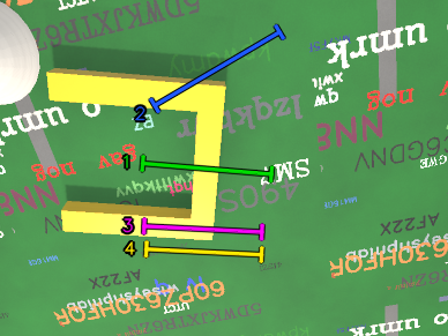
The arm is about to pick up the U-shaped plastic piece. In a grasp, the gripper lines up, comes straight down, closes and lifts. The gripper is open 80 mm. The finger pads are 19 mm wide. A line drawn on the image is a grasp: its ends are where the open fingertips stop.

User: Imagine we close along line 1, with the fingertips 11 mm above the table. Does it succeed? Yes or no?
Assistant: Yes
